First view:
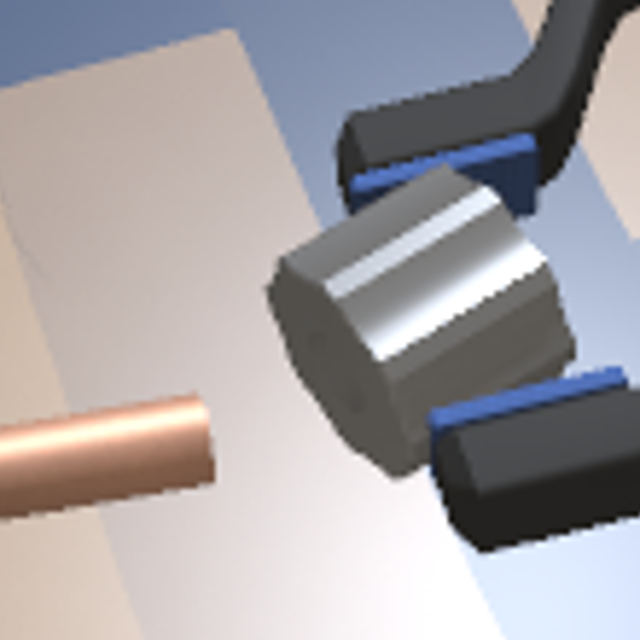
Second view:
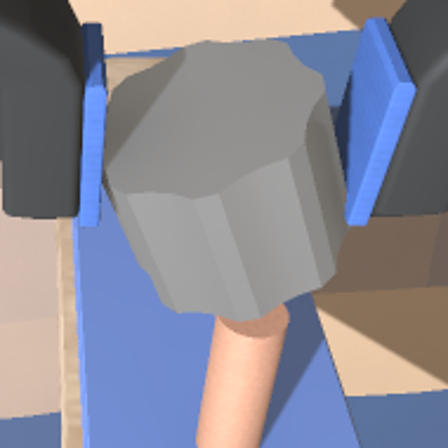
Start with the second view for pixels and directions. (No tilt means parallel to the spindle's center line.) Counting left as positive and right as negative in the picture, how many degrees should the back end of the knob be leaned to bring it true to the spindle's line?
-19°
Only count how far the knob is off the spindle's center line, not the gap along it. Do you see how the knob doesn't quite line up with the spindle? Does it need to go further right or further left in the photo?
It needs to go further right.
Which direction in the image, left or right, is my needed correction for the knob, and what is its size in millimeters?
Right, 3 mm
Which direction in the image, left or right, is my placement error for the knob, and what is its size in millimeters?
Left, 3 mm
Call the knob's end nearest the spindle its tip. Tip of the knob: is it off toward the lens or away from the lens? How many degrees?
Away from the lens, 12°
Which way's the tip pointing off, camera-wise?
Away from the camera.
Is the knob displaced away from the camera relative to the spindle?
No
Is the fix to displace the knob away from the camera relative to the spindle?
Yes
